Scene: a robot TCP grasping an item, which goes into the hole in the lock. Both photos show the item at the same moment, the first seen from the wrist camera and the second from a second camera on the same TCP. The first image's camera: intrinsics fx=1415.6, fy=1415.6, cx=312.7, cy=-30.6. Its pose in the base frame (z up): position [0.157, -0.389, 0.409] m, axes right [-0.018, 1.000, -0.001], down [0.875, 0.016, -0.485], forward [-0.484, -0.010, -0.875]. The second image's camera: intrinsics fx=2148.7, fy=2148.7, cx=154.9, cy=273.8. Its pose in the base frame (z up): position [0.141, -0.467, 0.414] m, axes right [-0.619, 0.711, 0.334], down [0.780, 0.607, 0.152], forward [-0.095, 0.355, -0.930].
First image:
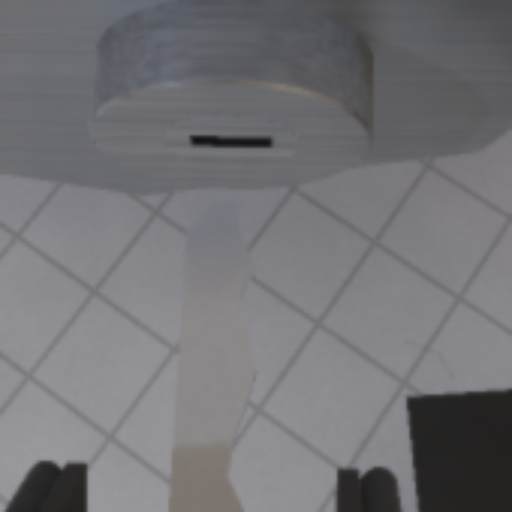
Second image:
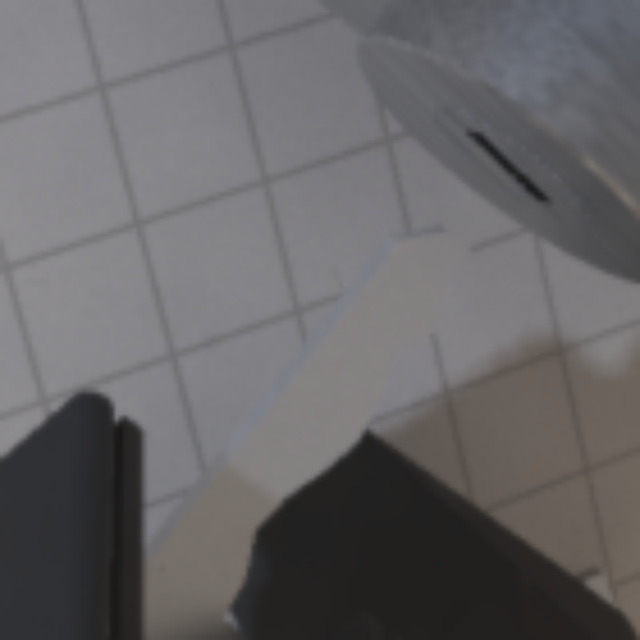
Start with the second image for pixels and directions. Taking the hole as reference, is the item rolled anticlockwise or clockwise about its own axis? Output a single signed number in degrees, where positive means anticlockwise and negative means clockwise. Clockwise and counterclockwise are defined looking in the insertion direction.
0.0
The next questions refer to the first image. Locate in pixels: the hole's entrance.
(231, 141)
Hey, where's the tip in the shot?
(228, 204)
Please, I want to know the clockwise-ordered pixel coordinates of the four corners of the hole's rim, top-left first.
(189, 135), (272, 136), (273, 147), (191, 146)
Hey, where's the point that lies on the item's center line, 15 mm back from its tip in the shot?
(220, 360)
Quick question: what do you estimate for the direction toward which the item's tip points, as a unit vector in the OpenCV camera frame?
[0.02, -0.87, 0.49]
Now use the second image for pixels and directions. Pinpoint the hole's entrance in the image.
(509, 166)
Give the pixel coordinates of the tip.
(454, 238)
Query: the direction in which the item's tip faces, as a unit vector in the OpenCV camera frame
[0.62, -0.78, 0.10]
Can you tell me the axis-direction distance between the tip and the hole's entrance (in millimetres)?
7
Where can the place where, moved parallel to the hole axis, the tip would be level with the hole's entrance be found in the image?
(510, 166)
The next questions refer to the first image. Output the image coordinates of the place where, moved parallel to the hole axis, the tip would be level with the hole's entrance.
(231, 140)
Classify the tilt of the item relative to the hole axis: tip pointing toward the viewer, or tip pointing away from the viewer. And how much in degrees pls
0.2° away
